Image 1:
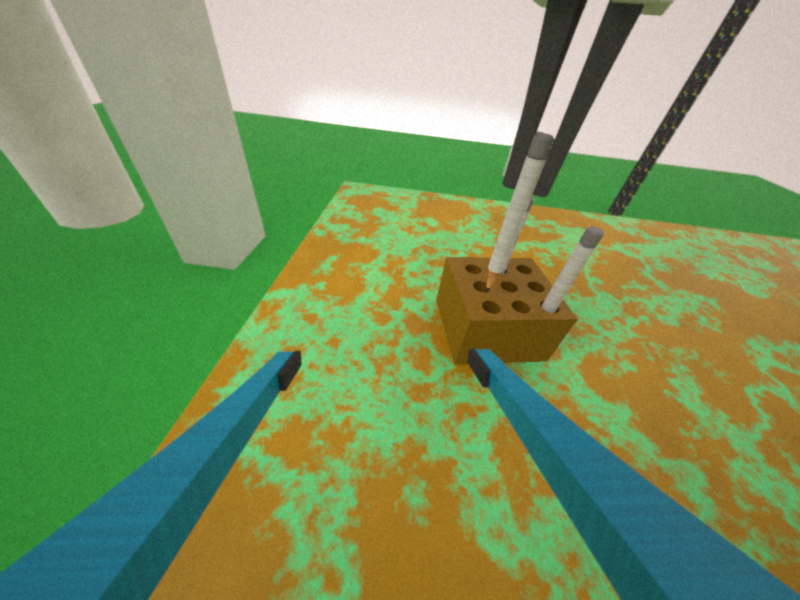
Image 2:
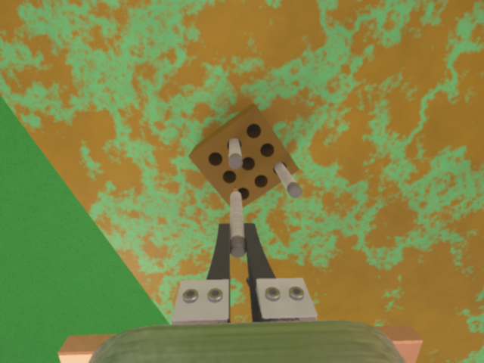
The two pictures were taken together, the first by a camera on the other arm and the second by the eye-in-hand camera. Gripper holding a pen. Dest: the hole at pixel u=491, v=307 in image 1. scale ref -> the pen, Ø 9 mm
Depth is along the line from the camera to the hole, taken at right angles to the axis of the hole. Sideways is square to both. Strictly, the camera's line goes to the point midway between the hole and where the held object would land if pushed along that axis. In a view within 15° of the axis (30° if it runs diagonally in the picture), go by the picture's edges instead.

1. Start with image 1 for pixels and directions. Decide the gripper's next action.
Move the pen 6.2 mm to the right and 8.5 mm toward the viewer. Then guide it straight in.
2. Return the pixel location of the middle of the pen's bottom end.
[486, 292]
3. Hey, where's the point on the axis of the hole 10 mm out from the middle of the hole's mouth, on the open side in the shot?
[496, 295]
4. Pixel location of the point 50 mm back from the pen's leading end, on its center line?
[511, 224]
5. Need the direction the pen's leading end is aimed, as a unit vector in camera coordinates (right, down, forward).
[-0.07, 0.73, 0.68]
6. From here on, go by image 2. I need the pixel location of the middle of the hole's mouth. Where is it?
[242, 193]
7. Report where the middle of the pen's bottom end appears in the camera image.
[235, 187]
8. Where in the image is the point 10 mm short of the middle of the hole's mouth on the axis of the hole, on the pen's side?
[243, 198]
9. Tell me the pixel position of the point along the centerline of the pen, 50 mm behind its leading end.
[236, 213]
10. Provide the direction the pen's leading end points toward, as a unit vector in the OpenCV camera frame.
[-0.03, -0.35, 0.94]
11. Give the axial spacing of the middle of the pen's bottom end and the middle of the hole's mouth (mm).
3.5 mm
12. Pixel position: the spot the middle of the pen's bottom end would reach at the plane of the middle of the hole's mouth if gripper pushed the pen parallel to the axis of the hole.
[235, 185]
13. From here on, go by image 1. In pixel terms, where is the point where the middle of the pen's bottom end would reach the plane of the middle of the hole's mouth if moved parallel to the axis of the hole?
[485, 296]
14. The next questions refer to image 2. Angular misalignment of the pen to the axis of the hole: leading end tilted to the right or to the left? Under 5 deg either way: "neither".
neither
